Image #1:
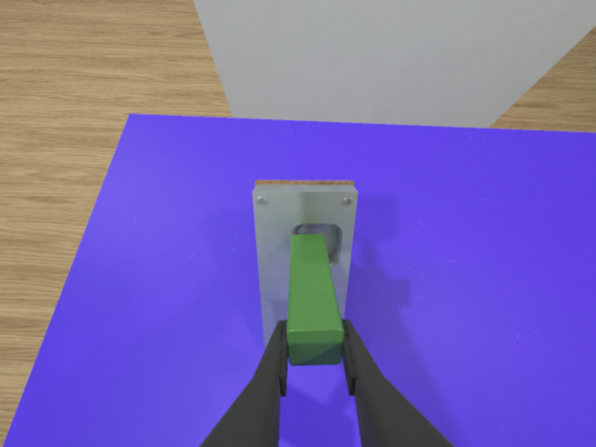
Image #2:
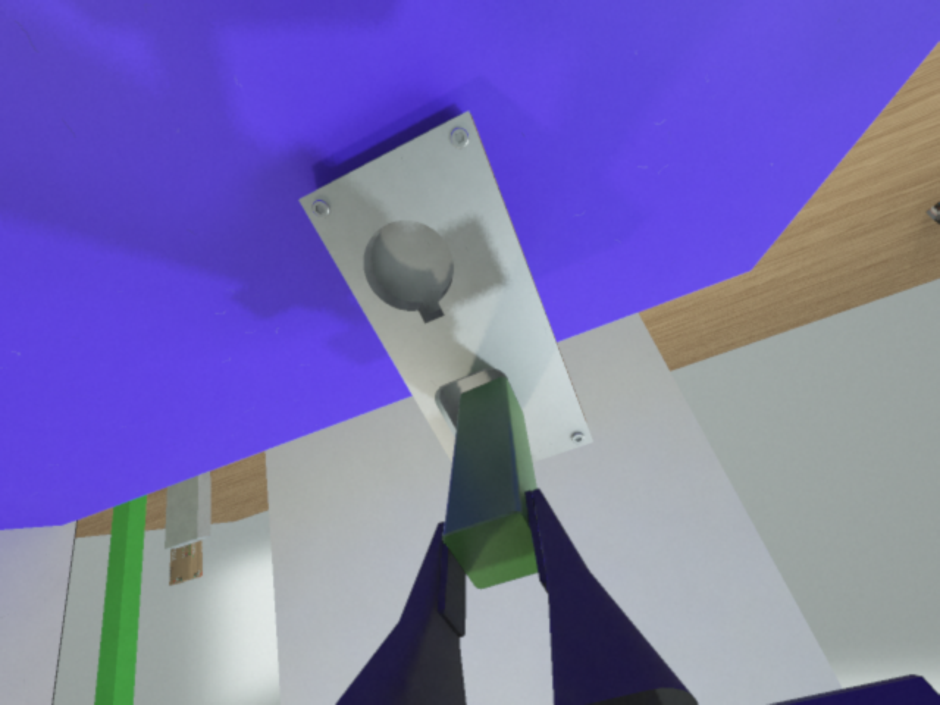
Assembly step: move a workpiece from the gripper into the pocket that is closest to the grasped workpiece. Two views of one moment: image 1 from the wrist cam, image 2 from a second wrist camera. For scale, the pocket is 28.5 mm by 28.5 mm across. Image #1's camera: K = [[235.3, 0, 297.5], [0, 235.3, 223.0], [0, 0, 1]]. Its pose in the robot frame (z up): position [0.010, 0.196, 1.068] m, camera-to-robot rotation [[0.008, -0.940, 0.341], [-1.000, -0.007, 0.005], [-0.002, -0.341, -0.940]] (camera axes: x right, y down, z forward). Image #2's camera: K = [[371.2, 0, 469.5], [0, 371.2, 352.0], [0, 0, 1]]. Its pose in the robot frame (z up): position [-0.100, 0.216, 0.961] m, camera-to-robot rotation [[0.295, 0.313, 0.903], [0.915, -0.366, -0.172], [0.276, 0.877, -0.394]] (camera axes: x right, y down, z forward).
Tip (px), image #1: (307, 248)
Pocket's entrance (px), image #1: (316, 246)
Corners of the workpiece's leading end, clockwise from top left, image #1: (290, 234), (323, 233), (323, 260), (292, 261)
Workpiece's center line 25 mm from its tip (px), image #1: (309, 273)
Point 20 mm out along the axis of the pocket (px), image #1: (318, 263)
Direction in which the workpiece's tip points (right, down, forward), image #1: [-0.01, -0.45, 0.89]
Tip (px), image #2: (492, 404)
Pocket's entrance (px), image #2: (479, 407)
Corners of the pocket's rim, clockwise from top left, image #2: (433, 392), (498, 367), (523, 422), (462, 444)
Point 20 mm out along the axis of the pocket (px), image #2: (480, 437)
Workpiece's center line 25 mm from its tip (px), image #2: (493, 441)
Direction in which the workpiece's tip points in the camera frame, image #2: [0.04, -0.38, 0.92]
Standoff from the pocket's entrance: 1.8 mm
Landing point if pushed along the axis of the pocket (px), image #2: (491, 402)
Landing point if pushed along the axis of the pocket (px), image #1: (307, 246)
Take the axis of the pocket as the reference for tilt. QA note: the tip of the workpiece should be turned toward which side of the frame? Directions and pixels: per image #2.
Left
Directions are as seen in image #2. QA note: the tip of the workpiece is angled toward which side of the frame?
Right
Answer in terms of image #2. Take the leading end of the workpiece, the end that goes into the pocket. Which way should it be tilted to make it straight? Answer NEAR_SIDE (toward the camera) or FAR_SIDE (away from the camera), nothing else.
NEAR_SIDE
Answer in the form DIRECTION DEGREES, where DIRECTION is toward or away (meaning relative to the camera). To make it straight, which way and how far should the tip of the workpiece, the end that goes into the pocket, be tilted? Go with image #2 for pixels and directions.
toward 2
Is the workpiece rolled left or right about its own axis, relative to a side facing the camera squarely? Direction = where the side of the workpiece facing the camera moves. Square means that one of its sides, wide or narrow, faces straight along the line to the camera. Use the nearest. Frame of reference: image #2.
Left
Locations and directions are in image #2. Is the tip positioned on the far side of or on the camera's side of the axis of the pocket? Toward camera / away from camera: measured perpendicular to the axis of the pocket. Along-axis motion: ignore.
Camera's side
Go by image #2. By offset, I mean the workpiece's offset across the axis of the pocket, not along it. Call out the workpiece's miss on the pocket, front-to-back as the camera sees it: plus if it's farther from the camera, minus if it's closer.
-2.3 mm
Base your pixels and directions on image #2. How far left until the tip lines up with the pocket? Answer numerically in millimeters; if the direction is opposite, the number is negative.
+5.3
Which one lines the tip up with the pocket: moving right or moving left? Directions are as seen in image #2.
Left
